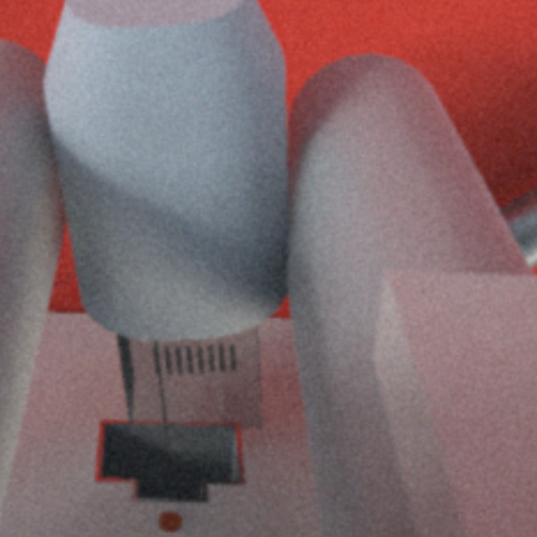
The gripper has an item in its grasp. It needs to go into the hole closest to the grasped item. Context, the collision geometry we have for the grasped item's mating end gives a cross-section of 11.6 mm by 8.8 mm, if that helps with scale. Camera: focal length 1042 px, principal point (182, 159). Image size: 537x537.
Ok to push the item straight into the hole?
Not yet. Tilt the item's rear end 6.1° to the right and 9.7° away from the viewer, pivoting on its tip. Move the item 2.2 mm to the left and 2.1 mm toward the viewer. Then guide it straight in.

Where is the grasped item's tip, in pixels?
(196, 403)

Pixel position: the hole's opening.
(169, 451)

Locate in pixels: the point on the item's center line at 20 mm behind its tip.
(180, 234)

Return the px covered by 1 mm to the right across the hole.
11.0

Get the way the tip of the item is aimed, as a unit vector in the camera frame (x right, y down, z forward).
[0.07, 0.81, 0.58]

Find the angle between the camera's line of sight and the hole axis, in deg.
48.4°

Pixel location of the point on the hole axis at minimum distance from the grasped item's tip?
(171, 418)

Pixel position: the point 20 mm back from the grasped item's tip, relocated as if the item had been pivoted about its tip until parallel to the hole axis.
(208, 210)

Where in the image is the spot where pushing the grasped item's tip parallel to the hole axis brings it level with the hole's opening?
(194, 437)
